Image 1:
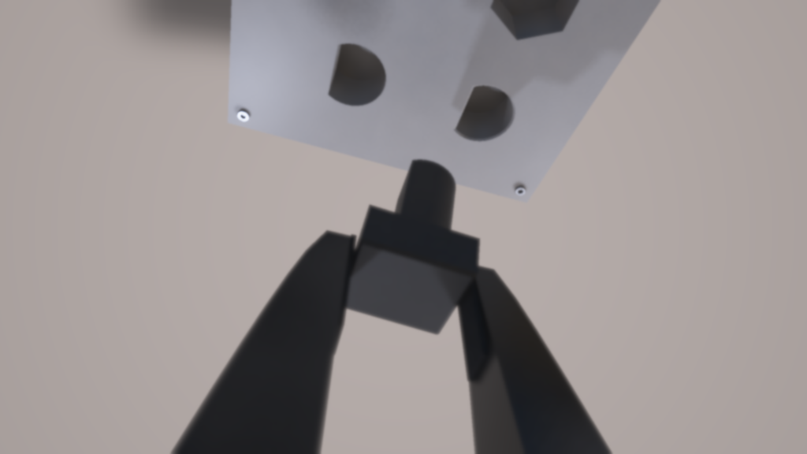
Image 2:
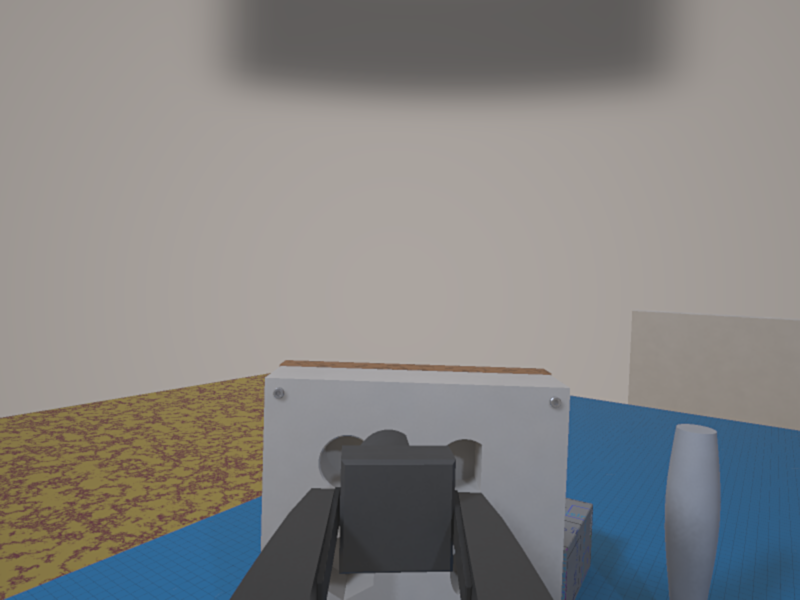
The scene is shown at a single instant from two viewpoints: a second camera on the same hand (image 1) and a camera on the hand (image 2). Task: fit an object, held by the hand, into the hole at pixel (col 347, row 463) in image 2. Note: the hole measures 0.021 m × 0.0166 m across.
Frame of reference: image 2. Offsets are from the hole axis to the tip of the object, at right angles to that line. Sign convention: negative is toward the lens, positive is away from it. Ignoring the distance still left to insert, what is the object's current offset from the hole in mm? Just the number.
-14.2
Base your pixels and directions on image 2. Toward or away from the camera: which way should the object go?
Away from the camera
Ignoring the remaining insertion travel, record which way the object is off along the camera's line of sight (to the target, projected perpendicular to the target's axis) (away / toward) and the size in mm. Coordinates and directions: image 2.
Toward, 14.2 mm
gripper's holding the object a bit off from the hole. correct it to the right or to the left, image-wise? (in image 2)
to the left
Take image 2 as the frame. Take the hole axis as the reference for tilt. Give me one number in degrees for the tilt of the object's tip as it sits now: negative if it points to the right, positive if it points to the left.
+5°
